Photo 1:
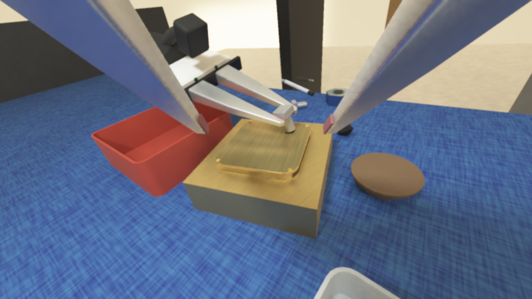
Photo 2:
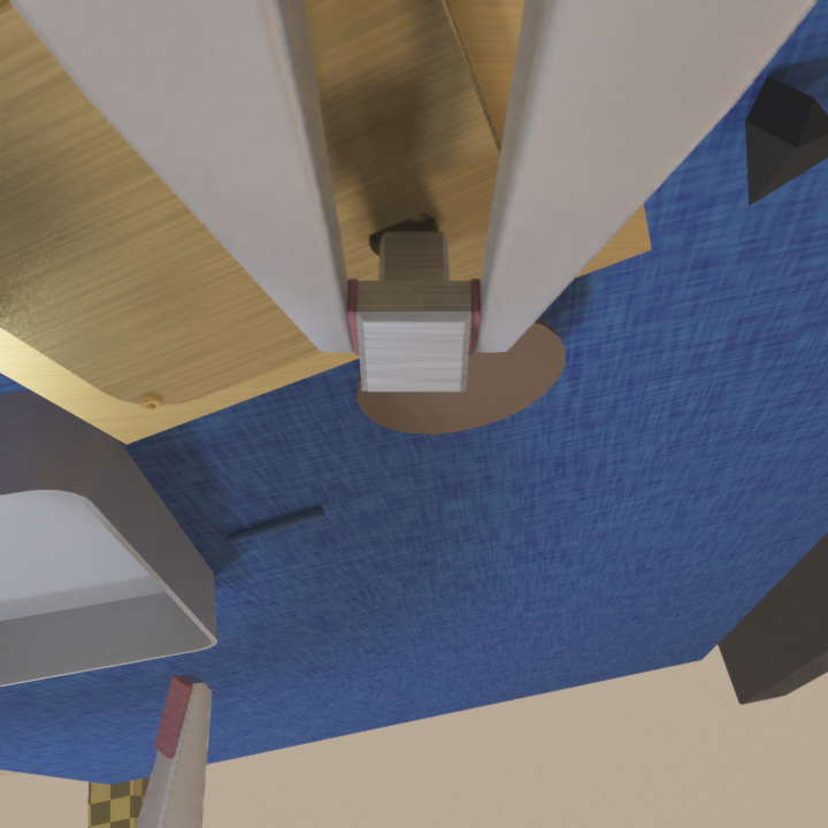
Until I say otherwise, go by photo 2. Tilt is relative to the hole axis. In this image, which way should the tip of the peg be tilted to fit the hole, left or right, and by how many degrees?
Left, 8 degrees
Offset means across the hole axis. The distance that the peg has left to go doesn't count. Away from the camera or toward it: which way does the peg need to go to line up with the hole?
toward
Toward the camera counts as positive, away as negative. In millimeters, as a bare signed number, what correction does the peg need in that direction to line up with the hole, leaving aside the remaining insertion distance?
1.1
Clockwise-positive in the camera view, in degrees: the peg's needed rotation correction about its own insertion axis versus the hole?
-22°
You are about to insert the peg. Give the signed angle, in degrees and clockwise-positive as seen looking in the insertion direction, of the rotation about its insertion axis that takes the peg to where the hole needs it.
-22°
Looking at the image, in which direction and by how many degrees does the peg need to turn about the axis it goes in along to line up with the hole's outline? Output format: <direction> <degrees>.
counterclockwise 22
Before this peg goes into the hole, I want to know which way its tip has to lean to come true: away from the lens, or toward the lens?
Toward the lens
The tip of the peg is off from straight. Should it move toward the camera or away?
toward
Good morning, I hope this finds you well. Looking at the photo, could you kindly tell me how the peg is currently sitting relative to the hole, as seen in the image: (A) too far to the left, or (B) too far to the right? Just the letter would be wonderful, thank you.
B
